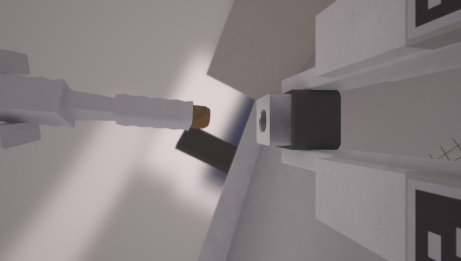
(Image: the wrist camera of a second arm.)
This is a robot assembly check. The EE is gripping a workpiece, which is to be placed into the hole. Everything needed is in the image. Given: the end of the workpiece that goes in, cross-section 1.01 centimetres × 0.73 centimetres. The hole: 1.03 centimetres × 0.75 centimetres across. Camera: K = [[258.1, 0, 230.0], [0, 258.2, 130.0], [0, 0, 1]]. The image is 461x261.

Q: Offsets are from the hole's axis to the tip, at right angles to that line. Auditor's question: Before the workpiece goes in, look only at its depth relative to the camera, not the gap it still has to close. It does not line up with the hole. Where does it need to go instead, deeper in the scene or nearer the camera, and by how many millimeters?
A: Nearer the camera, 3 mm
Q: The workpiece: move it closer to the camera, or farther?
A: Closer
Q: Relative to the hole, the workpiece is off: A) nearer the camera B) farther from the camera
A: B
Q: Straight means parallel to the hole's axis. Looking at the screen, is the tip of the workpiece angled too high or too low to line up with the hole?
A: Too low
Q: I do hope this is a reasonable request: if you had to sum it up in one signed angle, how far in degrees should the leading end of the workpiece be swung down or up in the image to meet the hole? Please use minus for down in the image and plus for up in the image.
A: +5°
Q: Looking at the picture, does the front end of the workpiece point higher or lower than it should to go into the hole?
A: lower
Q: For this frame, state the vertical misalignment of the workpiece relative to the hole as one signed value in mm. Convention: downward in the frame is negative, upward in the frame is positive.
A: +1 mm
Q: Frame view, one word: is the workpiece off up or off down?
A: up
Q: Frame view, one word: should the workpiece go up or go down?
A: down
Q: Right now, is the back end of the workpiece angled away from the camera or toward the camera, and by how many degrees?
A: Toward the camera, 9 degrees
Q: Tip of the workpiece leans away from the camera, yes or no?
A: Yes
